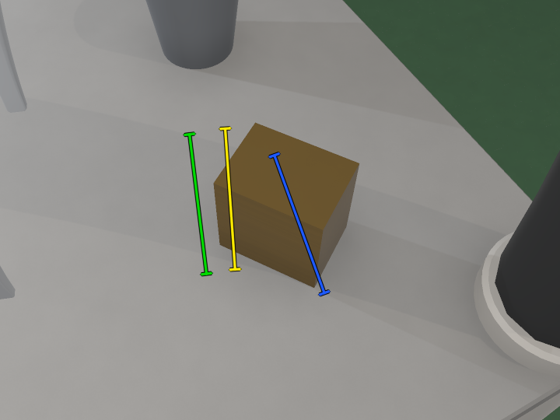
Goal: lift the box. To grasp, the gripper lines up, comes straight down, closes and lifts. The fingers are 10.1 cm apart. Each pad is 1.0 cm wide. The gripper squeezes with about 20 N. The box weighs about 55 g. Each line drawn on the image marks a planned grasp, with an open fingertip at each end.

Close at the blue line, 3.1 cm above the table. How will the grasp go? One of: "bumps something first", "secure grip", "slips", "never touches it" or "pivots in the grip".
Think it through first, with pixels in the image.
Open fingertips: (274, 155) and (324, 292)
Way in: clear.
The fingers overlap it by 3.6 cm from their tips.
Width at the pads: 7.1 cm
Once gripped, the pads press on it about 10° from head-on.
Weight: about 55 g
Center of mass: (285, 206), 0.7 cm horizontally from the middle of where it's gripped
The pads can hold that.
Answer: secure grip
